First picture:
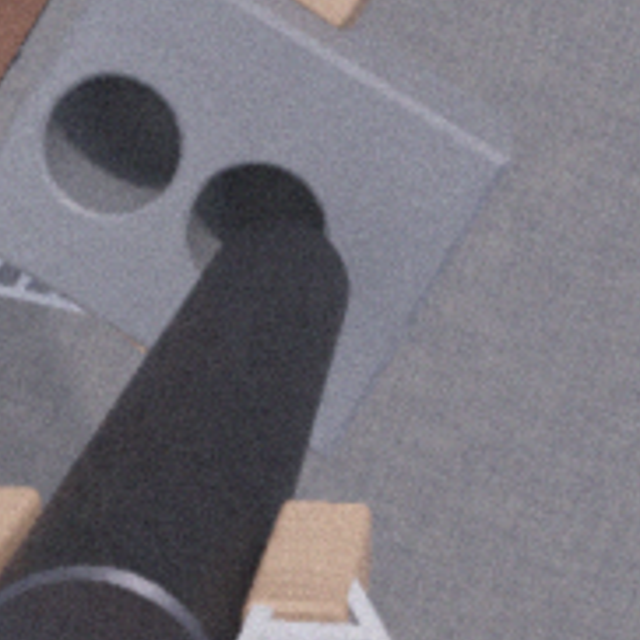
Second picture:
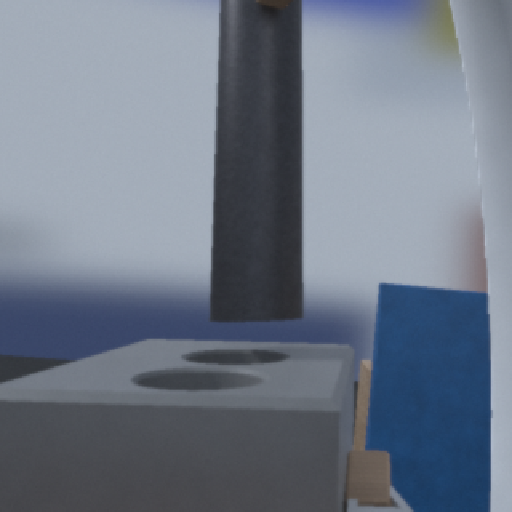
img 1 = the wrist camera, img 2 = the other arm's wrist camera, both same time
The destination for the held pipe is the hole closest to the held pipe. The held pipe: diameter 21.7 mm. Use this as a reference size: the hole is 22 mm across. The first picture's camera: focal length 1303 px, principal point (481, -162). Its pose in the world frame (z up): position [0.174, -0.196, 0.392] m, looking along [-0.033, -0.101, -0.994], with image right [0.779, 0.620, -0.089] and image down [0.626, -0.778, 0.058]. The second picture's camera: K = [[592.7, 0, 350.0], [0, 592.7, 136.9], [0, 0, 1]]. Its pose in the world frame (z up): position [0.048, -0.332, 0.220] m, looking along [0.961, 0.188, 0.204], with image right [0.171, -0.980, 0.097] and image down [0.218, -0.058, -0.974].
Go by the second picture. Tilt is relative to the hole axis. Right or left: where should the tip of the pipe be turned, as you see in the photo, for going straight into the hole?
left

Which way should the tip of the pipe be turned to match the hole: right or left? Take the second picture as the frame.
Left

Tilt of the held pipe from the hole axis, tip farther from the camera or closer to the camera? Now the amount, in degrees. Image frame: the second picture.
2° closer

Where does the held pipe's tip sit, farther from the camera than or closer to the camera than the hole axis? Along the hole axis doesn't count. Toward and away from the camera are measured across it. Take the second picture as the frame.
Farther
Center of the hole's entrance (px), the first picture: (255, 235)
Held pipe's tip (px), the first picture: (277, 291)
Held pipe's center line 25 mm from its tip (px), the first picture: (248, 352)
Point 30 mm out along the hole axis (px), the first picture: (206, 304)
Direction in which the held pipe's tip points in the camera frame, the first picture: [-0.01, 0.03, 1.00]
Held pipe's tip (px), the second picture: (256, 319)
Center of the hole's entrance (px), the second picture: (236, 356)
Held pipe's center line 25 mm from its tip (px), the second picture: (258, 211)
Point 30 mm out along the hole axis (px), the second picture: (244, 218)
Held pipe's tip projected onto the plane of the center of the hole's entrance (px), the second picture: (255, 352)
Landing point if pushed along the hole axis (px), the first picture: (286, 274)

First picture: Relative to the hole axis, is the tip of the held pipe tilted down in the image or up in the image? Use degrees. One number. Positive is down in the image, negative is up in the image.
2

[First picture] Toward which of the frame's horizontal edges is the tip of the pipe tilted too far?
Toward the bottom edge

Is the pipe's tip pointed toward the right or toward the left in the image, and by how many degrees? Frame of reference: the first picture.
Toward the left, 3°
